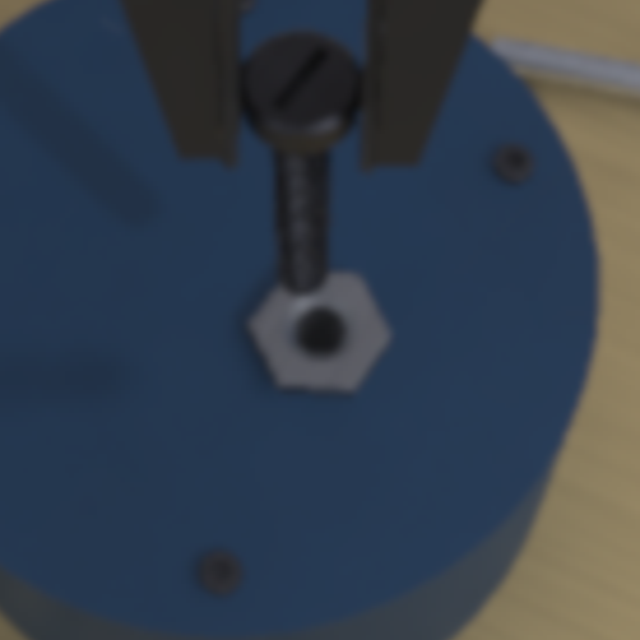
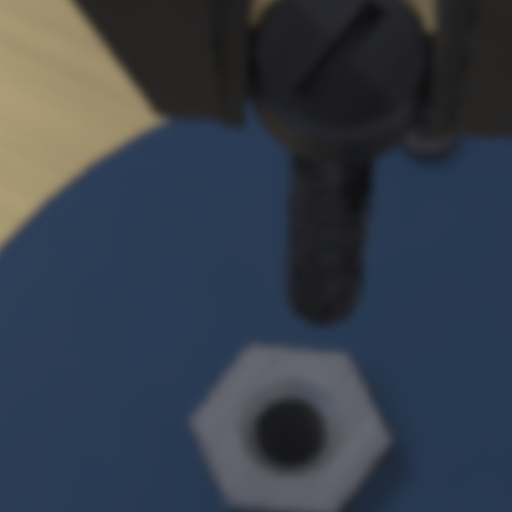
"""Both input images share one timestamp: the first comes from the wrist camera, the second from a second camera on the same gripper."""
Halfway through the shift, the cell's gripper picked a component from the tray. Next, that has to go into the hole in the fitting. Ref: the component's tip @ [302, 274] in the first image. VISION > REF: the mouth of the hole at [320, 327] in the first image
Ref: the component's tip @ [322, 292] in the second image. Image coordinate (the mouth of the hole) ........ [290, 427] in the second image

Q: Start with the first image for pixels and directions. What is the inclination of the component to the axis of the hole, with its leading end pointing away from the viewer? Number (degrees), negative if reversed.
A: -2.8
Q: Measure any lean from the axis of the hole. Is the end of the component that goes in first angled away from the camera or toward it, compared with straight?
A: toward
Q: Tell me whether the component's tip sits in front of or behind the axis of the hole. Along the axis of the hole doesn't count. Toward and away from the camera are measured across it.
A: In front
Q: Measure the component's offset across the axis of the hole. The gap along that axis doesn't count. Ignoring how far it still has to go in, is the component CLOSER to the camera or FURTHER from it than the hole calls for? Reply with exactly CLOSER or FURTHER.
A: CLOSER
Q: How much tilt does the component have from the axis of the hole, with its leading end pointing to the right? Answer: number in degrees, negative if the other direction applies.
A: 0.3
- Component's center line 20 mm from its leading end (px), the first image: [302, 190]
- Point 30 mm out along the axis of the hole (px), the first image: [322, 226]
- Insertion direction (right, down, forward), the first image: [-0.03, 0.33, 0.95]
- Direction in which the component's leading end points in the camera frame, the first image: [-0.02, 0.37, 0.93]
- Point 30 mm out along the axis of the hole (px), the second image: [295, 290]
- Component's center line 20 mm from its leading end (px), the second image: [330, 192]
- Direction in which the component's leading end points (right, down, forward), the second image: [-0.03, 0.44, 0.90]
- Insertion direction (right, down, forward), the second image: [-0.03, 0.48, 0.88]
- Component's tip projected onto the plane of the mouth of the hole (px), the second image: [316, 398]
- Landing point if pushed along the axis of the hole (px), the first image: [302, 348]
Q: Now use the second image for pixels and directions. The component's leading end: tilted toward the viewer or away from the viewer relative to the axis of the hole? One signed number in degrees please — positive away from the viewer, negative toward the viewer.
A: 2.8
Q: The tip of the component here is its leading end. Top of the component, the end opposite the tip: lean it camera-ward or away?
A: Away
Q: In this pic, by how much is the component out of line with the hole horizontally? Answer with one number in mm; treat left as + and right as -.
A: -2.1 mm
